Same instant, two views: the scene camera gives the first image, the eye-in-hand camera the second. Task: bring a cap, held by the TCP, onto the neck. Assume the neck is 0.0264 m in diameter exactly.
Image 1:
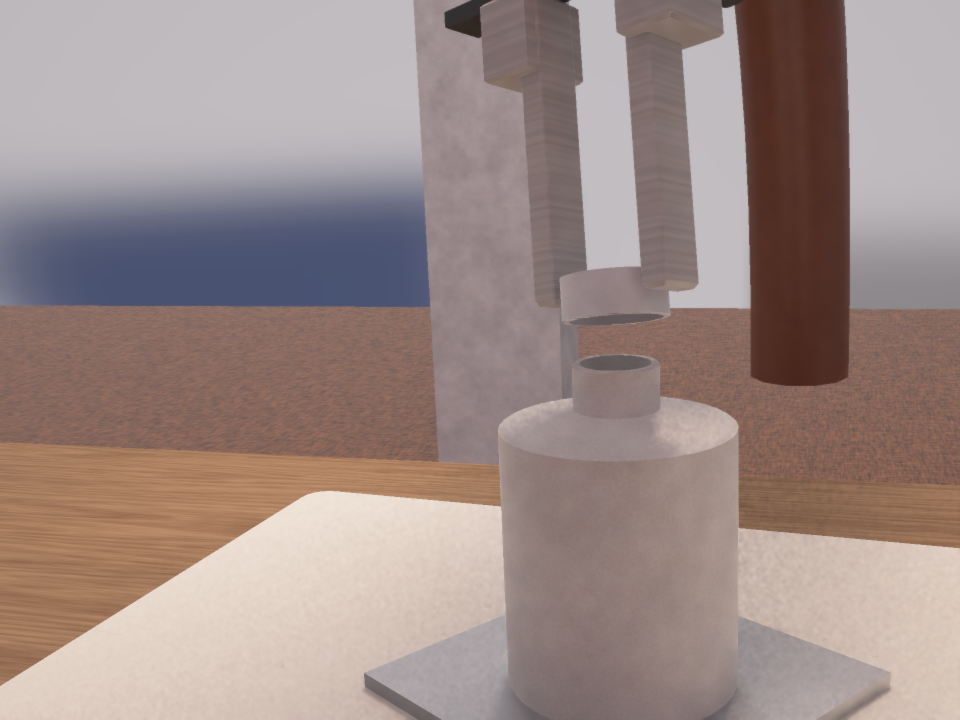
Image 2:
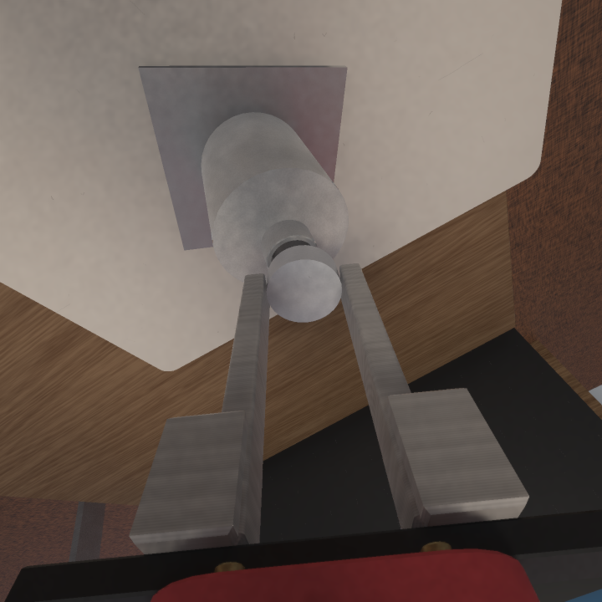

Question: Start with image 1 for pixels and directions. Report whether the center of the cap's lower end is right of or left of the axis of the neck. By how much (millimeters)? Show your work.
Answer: Leading end at [616, 319], neck at [615, 362]
Gap along the axis ≈ 13.3 mm
Pushed straight on, it lands at [617, 363]
Its miss has a component of 1.6 px right
Scale that way ≈ 3.35 px/mm
Offset = 1.6 / 3.35 = 0.5 mm
=> 0.5 mm right
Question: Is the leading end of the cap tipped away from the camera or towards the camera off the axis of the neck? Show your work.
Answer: Leading end at [616, 319]
10 mm back along its center line: [614, 286]
If it were straight, that would be at [615, 286]
The difference has a component of 1.4 px away from the camera
At about 0.51 px/mm, that's 1.4 / 0.51 = 2.7 mm
Its tail end leans asin(2.7 / 10) = 16° that way, so its leading end points towards the camera
=> towards
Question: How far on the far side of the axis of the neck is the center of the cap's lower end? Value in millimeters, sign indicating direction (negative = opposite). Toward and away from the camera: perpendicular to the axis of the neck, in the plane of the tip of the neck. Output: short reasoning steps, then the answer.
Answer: Image 1: leading end at [616, 319], neck at [615, 362]
Image 2: leading end at [302, 276], neck at [293, 258]
Let g be the gap along the axis, d the offset away from image 1's camera, and s the offset to the right in image 1
s ≈ 0.5 mm
In image 1 it looks 12.8 mm out along the axis: 0.98 g + 0.22 d = 12.8
In image 2 it looks 9.2 mm out along the axis: 0.65 g - 0.69 d - 0.31 s = 9.2
Solving: g = 13.3 mm, d = -1.0 mm
=> -1.0
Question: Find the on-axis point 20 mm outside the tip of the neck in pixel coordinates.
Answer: [614, 297]
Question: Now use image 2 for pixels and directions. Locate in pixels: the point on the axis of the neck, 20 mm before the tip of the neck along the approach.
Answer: [304, 286]
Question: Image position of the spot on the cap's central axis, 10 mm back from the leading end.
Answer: [303, 288]
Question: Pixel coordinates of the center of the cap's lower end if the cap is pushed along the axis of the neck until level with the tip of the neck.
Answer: [295, 259]
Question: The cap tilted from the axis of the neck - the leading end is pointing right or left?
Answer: right
